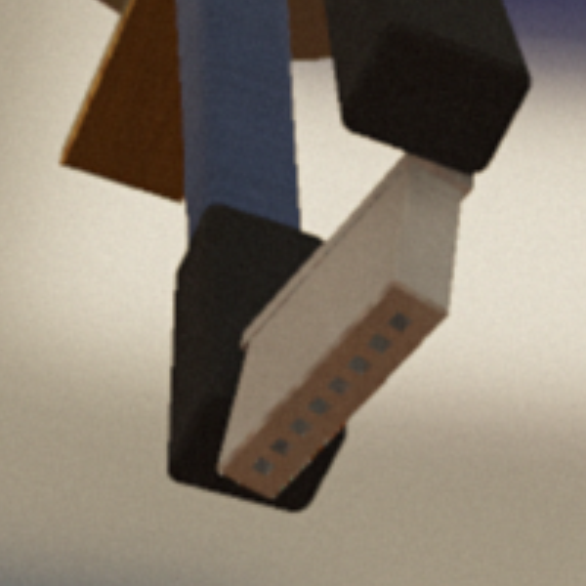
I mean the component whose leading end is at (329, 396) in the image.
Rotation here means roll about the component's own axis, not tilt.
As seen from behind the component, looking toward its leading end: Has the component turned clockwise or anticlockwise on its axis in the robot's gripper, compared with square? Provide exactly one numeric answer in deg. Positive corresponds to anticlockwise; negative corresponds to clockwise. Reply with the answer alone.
11

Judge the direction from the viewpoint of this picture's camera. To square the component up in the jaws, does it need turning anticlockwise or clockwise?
Anticlockwise

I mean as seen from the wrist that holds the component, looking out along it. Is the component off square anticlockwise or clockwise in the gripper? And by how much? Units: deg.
Anticlockwise, 11°
